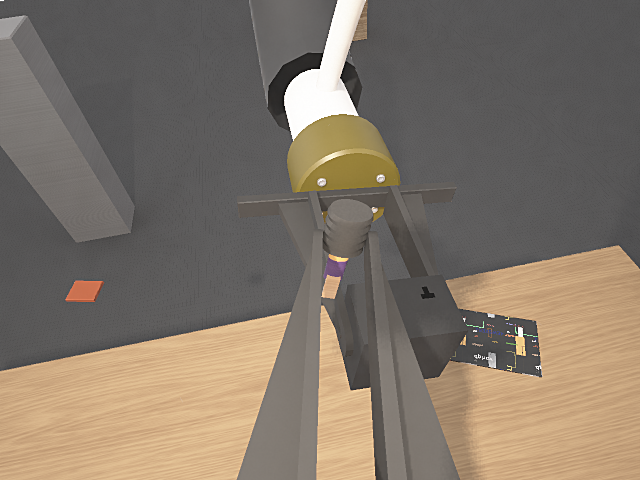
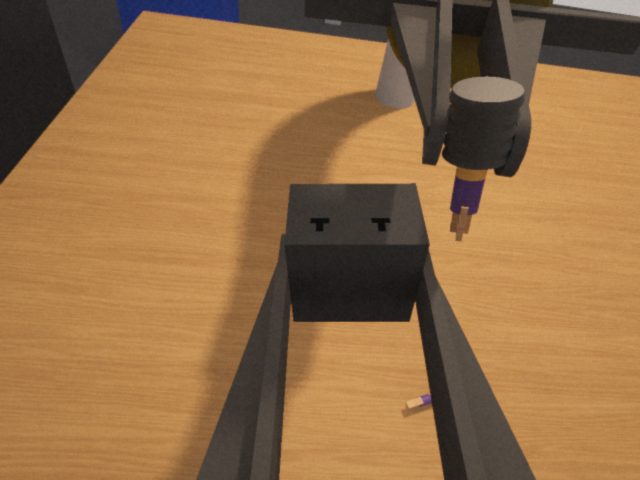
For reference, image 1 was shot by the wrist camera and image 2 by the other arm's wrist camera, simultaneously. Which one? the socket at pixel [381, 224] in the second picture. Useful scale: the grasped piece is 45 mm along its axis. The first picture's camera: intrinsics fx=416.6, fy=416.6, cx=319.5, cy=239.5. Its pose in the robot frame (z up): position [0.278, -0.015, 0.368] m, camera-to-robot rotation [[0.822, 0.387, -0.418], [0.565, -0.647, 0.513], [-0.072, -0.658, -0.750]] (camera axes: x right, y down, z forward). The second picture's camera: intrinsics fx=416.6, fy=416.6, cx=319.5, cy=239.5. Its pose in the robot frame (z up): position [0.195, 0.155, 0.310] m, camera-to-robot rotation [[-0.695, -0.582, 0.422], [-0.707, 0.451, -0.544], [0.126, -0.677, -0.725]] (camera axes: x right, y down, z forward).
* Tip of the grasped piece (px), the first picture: [328, 293]
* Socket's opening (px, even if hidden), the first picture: [383, 297]
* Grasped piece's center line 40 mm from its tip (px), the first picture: [348, 222]
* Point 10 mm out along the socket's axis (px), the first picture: [388, 282]
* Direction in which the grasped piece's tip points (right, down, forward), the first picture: [-0.15, 0.69, 0.71]
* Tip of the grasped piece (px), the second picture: [458, 235]
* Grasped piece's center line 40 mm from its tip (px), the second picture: [483, 111]
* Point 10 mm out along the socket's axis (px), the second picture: [384, 199]
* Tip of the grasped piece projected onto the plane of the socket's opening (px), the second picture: [458, 235]
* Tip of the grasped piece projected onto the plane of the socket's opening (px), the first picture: [328, 293]
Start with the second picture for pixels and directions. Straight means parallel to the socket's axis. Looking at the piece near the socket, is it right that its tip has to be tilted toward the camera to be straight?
Yes
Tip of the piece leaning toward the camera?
No
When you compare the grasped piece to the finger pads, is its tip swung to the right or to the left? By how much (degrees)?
Right, 7.7°
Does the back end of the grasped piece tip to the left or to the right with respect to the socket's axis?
Left
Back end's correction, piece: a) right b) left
a
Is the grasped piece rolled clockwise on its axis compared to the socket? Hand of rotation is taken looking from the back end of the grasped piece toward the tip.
Yes
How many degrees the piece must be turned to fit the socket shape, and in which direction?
14.2° counterclockwise
